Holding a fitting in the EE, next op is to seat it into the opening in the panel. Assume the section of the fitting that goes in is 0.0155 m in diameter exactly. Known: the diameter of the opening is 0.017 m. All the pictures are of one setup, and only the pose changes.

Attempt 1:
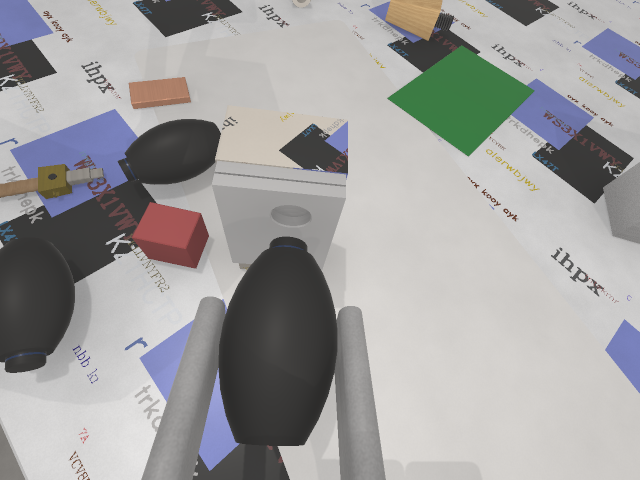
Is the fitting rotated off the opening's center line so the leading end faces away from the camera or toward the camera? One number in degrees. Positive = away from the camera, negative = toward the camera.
0
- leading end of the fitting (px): (288,245)
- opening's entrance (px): (290,217)
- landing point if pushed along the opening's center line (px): (291,217)

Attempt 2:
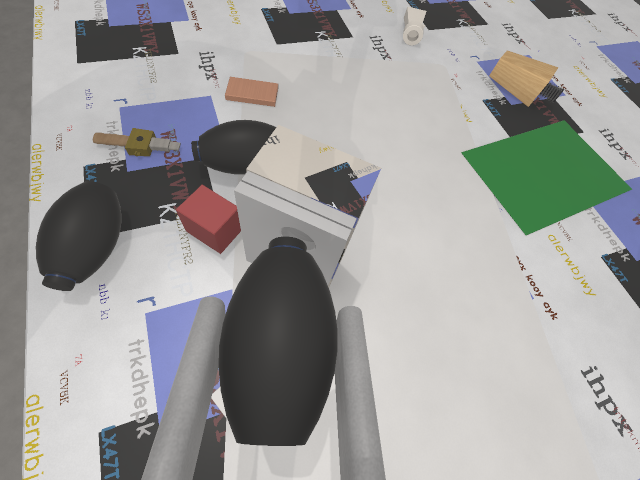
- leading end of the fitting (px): (287,245)
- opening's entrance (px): (297,239)
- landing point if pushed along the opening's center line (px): (298,226)
